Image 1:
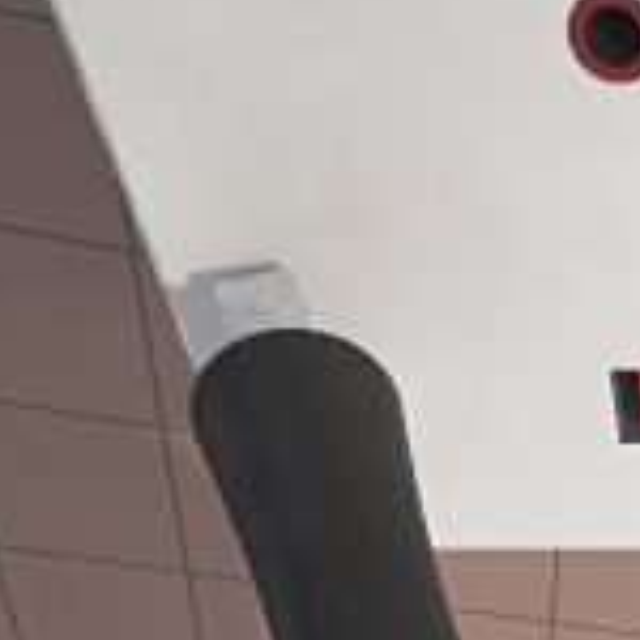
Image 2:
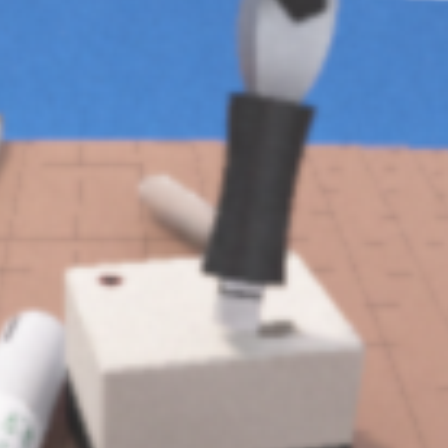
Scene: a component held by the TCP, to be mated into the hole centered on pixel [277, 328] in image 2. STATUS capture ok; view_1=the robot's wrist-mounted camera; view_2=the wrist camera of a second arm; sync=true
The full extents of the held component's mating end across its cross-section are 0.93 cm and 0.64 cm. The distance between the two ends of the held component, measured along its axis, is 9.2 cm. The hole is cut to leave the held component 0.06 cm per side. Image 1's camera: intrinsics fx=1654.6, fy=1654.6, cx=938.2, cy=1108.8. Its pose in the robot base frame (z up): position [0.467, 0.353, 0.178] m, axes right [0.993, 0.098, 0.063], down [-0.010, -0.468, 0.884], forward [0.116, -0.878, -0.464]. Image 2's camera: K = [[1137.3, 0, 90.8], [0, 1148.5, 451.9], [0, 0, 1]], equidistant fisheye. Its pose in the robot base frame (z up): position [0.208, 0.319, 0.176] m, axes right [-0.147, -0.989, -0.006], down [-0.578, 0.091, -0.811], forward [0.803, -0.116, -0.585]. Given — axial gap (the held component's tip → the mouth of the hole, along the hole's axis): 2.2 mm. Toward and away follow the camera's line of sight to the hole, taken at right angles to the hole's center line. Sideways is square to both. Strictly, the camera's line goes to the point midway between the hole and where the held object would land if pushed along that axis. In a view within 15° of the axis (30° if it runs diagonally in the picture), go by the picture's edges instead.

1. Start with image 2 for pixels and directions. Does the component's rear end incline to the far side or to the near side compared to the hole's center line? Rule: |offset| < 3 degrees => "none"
far side
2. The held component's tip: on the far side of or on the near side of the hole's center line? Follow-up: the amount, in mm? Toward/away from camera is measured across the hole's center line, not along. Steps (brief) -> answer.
Image 2: tip at [234, 326], hole at [277, 328]
Image 1: tip at [268, 314], hole at [320, 405]
Let g be the gap along the axis, d the offset away from image 2's camera, and s the offset to the right in image 2
s ≈ -10.1 mm
In image 2 it looks -0.6 mm out along the axis: 0.87 g + 0.49 d + 0.01 s = -0.6
In image 1 it looks -5.3 mm across the axis (right is positive): 1.0 d + 0.03 s = -5.3
Solving: g = 2.2 mm, d = -5.0 mm
=> 5.0 mm to the near side
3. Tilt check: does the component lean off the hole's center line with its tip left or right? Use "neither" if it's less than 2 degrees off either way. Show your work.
Tip at [234, 326]
50 mm back along its center line: [271, 108]
If it were straight, that would be at [247, 117]
The difference has a component of 22.7 px right
At about 4.62 px/mm, that's 22.7 / 4.62 = 4.9 mm
Its rear end leans asin(4.9 / 50) = 6° that way, so its tip points left
=> left
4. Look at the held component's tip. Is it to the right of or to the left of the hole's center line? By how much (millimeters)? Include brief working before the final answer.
Tip at [234, 326], hole at [277, 328]
Gap along the axis ≈ 2.2 mm
Pushed straight in, it lands at [233, 335]
Its miss has a component of 43.3 px left
Scale that way ≈ 4.3 px/mm
Offset = 43.3 / 4.3 = 10.1 mm
=> 10.1 mm left
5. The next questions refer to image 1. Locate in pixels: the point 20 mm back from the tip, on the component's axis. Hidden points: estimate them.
[327, 508]
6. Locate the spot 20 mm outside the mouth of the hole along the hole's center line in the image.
[295, 563]
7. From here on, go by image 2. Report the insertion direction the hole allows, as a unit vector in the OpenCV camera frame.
[0.01, 0.81, 0.58]
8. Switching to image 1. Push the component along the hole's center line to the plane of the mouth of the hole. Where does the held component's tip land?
[271, 297]
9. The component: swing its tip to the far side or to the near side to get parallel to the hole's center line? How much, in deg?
5 degrees to the far side
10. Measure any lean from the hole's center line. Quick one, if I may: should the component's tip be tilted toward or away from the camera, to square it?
Away
